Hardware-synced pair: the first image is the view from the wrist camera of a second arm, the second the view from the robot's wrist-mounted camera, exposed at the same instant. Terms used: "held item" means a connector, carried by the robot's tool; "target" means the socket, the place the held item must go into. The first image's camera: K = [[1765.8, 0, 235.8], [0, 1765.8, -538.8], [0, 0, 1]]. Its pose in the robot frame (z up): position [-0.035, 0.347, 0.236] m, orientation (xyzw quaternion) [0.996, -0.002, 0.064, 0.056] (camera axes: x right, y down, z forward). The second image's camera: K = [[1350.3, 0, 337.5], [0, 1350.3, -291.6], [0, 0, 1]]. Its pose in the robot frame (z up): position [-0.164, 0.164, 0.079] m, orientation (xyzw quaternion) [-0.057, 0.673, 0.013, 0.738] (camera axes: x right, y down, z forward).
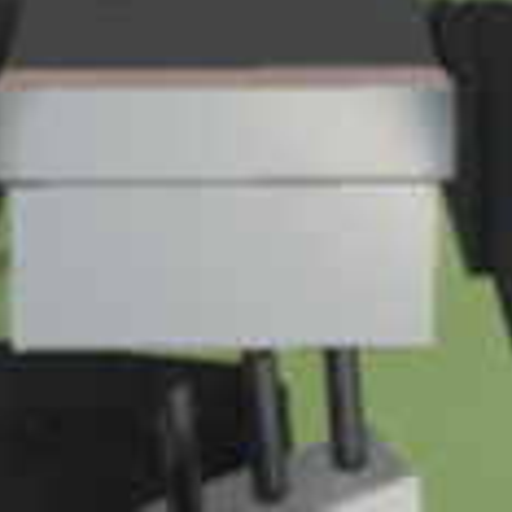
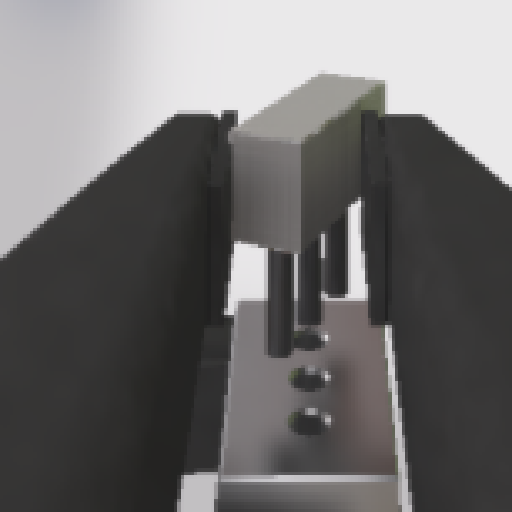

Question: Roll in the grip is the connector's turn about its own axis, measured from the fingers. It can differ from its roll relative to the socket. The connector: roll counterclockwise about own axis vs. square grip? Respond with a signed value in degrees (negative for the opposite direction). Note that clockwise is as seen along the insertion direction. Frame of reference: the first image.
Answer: -25
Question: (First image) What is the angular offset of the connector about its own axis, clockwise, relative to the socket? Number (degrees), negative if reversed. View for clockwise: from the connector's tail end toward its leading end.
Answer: 25
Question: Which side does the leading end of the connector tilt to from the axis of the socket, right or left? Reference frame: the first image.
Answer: Left
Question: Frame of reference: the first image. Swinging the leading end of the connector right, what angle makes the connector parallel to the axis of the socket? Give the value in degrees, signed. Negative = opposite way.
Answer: 5
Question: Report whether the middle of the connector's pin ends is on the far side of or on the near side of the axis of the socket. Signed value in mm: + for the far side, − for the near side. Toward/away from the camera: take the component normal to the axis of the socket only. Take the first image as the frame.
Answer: 0.0
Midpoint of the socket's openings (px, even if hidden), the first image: [223, 291]
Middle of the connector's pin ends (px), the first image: [257, 349]
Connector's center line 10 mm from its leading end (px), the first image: [267, 458]
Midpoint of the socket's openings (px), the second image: [309, 378]
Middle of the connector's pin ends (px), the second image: [309, 320]
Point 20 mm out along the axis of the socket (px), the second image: [310, 212]
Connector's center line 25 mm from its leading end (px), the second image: [311, 108]
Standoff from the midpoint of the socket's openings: 5.3 mm
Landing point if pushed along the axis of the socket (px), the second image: [308, 363]
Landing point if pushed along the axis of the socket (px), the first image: [257, 291]
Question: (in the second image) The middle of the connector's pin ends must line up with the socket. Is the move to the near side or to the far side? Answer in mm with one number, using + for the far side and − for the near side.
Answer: -3.0
